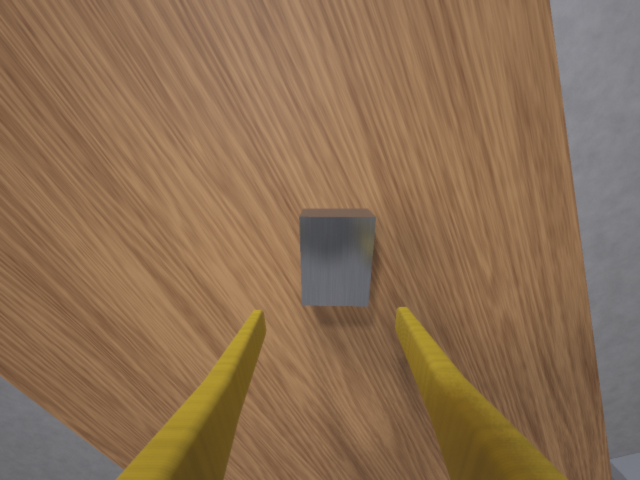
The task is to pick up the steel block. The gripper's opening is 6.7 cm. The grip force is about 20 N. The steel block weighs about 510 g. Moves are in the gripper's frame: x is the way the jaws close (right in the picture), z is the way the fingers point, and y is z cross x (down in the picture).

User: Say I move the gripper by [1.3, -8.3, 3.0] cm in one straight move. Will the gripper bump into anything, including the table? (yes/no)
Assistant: no
